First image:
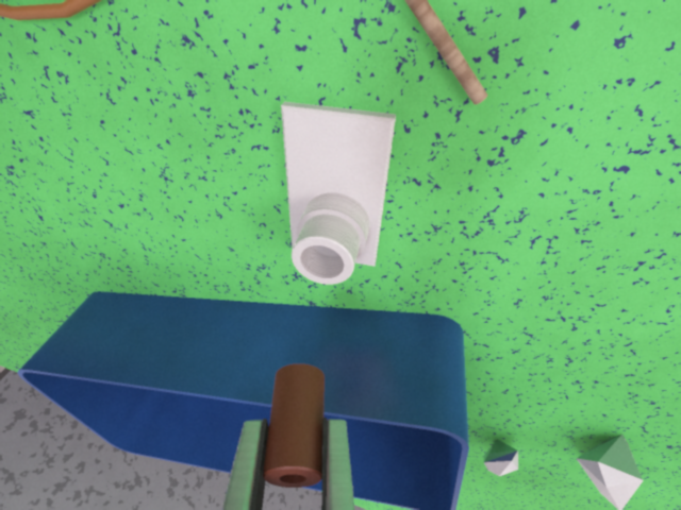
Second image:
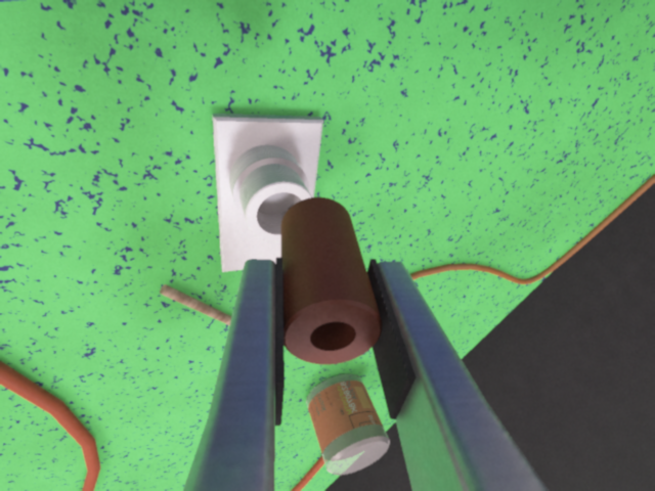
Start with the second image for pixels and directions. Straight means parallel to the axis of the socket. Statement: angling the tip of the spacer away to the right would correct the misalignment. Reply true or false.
false
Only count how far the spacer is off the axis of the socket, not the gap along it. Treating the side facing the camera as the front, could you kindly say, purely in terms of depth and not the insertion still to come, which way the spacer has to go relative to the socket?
Toward the back
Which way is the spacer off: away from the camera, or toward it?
toward
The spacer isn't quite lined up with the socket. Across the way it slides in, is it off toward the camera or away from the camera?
toward
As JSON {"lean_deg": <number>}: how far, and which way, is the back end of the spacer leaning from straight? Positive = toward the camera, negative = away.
{"lean_deg": 5}
